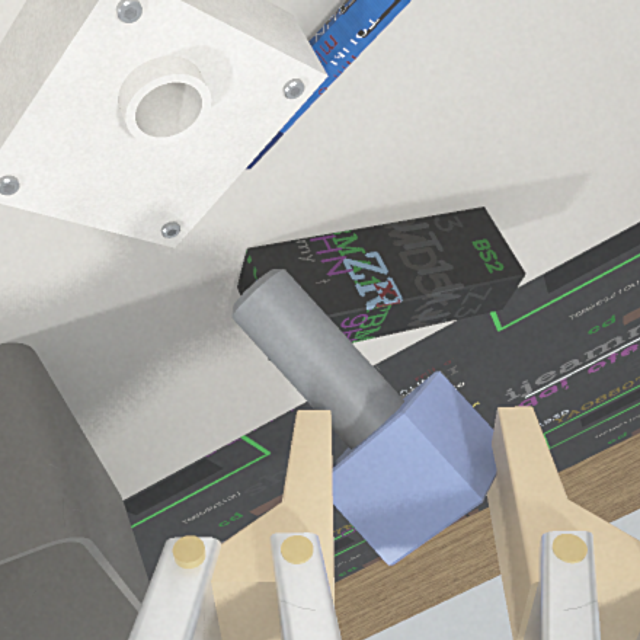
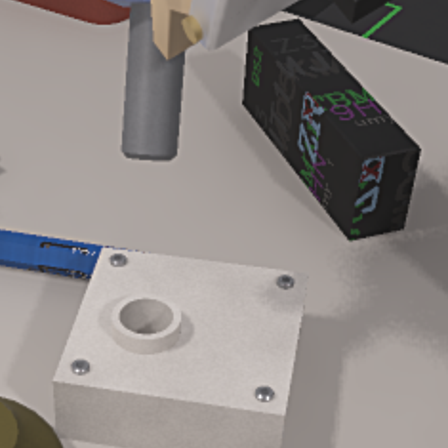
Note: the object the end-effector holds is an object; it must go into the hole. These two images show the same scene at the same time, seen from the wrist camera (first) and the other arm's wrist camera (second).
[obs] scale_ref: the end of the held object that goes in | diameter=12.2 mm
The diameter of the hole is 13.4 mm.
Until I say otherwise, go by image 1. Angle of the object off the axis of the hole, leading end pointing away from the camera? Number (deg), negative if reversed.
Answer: -23.6
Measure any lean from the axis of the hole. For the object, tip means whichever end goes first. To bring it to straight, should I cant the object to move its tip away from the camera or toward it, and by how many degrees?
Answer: Tip away from the camera, 23.6°
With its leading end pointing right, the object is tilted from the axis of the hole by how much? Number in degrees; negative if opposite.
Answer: -18.1
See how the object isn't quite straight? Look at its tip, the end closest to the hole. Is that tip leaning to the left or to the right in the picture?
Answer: Left
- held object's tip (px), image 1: [253, 288]
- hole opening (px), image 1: [169, 110]
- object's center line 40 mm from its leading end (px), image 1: [412, 463]
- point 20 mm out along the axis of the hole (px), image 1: [202, 187]
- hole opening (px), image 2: [146, 316]
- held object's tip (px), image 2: [148, 158]
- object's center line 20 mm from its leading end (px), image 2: [155, 62]
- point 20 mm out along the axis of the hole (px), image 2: [147, 250]
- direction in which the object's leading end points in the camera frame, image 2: [-0.06, 0.95, 0.31]
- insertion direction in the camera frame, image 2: [0.01, 0.68, 0.73]
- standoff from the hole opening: 43.7 mm
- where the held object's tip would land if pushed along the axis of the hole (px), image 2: [146, 312]
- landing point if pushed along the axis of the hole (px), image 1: [174, 111]
